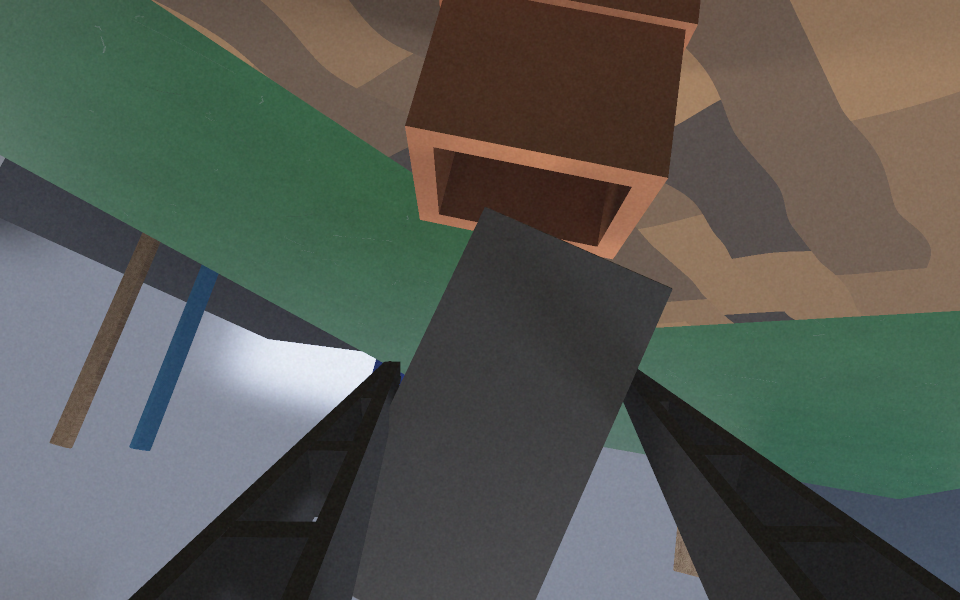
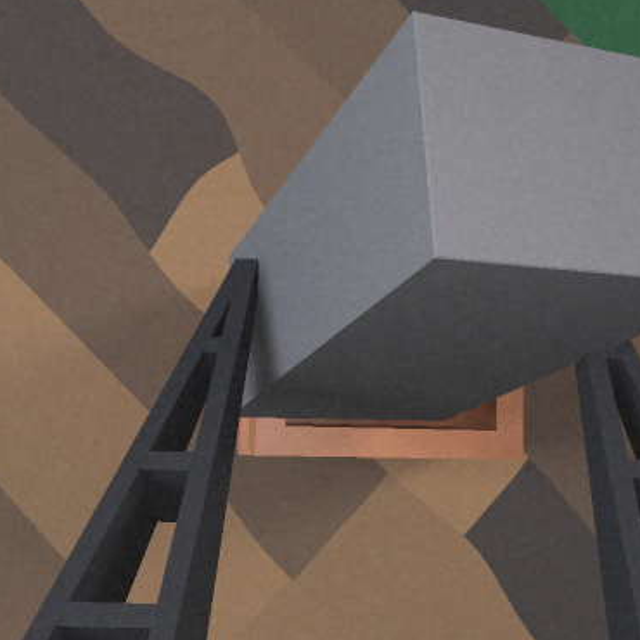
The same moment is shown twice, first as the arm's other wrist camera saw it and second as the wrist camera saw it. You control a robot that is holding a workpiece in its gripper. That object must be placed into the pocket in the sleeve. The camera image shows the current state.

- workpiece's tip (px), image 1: [569, 260]
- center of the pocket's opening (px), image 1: [523, 202]
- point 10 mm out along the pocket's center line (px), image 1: [516, 238]
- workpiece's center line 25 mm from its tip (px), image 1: [526, 354]
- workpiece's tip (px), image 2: [337, 339]
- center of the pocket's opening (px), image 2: [394, 350]
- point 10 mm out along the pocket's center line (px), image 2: [403, 347]
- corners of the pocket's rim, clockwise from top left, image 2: [292, 268], [496, 279], [496, 430], [285, 426]
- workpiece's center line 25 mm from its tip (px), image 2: [388, 301]
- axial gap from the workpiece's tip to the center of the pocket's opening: 12.6 mm
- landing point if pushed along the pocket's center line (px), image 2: [330, 343]
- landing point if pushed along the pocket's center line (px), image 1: [577, 214]
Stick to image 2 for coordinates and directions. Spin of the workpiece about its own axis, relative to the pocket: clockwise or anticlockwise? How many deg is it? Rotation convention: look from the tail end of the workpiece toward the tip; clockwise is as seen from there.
anticlockwise, 2°
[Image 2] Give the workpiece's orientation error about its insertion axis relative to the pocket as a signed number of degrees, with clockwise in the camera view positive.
-2°
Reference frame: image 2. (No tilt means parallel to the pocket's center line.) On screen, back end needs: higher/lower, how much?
Lower, 12°
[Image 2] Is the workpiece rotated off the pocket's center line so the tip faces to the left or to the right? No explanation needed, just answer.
left
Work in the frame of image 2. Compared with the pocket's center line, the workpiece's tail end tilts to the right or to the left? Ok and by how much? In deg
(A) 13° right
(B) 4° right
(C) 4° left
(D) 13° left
A
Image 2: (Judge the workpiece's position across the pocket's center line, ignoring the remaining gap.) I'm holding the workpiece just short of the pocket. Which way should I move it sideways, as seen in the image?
Right.
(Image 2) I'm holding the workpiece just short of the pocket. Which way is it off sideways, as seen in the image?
Left.
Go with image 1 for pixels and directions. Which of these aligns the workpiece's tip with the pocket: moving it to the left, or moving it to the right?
left
